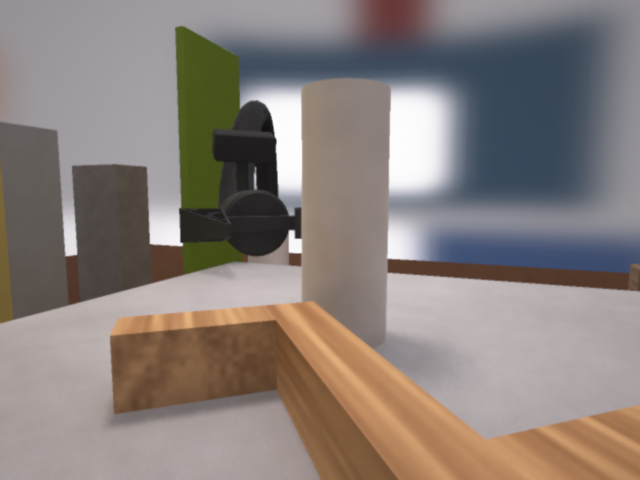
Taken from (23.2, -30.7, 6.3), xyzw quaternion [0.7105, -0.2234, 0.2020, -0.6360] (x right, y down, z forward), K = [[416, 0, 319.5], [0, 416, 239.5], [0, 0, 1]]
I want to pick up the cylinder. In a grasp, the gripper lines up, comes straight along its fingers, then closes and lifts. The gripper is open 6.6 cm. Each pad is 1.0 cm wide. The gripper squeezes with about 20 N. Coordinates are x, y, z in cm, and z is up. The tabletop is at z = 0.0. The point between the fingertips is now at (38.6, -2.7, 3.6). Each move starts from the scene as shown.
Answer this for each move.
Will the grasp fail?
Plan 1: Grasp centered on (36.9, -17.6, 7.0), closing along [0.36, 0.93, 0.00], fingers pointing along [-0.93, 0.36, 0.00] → Yes
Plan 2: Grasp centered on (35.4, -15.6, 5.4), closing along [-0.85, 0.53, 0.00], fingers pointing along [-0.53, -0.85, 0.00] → Yes
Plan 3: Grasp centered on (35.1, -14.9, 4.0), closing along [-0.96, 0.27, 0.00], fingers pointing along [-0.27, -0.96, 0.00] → Yes
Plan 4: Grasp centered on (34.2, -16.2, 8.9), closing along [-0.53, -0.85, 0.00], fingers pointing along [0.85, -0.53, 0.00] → No
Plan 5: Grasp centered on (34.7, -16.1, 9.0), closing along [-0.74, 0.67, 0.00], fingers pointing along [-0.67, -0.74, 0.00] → No
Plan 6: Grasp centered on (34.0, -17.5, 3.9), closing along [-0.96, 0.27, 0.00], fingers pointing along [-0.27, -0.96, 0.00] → No
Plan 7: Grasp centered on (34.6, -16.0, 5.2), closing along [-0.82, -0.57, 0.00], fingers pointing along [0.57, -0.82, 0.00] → No
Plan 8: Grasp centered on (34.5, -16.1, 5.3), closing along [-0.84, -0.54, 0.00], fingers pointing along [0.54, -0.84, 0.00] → No
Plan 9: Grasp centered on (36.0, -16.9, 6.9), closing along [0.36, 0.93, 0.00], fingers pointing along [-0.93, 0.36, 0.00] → Yes
